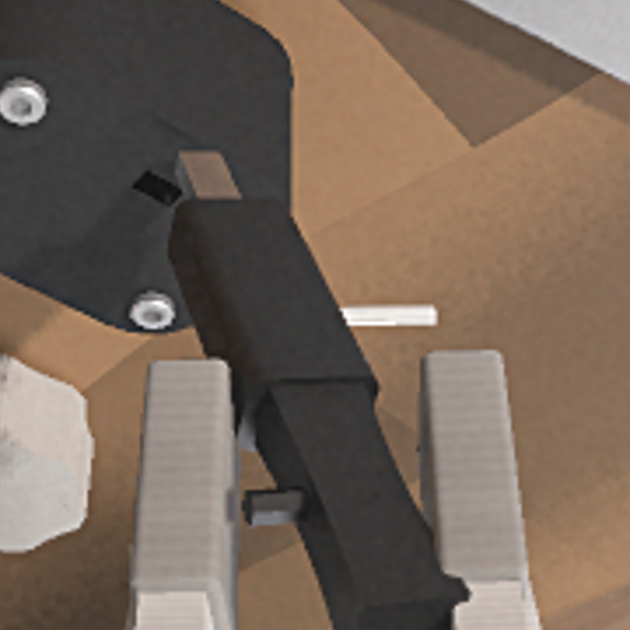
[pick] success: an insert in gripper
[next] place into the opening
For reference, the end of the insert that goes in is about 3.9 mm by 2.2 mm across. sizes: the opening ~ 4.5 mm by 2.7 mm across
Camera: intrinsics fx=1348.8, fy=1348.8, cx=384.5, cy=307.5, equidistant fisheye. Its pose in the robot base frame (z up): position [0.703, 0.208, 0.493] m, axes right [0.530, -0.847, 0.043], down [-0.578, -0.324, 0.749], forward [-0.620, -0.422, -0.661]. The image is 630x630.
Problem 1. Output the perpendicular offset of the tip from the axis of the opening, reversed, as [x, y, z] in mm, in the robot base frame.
[-6.8, 0.9, 0.0]
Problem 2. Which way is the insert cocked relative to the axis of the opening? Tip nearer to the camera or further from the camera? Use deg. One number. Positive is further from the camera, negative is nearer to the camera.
11
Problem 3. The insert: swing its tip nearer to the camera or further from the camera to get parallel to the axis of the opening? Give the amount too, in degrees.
nearer, 11°
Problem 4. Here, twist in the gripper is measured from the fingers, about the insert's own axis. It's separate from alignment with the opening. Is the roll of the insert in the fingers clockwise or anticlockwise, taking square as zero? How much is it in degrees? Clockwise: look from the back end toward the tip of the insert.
Hard to tell from this view: somewhere between 39° clockwise and 11° clockwise. I'd look again from closer, or from another side.
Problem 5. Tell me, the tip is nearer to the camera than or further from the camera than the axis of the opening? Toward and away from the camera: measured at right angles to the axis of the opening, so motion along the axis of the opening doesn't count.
nearer
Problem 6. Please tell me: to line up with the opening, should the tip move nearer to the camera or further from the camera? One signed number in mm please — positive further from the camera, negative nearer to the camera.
5.9
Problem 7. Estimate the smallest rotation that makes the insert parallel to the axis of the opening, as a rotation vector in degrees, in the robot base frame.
[-11, -16, 0]
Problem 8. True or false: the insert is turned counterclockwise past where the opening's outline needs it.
True
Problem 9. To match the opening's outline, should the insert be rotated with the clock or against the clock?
with
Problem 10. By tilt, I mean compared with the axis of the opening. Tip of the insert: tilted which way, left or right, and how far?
16° to the left
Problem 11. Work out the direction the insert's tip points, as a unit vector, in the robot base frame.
[-0.27, 0.18, -0.94]
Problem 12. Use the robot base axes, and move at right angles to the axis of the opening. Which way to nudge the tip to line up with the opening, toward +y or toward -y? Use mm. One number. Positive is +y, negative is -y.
0.9
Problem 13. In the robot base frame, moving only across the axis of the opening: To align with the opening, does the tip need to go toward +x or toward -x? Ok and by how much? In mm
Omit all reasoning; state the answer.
-x, 6.8 mm
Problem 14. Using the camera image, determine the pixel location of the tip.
(197, 162)
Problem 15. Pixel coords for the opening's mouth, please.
(158, 189)
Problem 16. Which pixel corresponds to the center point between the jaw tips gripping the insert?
(326, 405)
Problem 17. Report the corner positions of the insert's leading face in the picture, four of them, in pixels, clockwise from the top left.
(178, 151), (220, 152), (215, 172), (174, 172)
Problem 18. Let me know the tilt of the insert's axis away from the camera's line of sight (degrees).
35°
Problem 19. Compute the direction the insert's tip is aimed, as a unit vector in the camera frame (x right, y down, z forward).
[-0.34, -0.61, 0.72]
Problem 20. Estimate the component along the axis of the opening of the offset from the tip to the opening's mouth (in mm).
2.2 mm
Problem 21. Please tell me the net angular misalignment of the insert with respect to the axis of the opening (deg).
19°
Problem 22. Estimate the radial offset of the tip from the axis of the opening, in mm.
6.8 mm
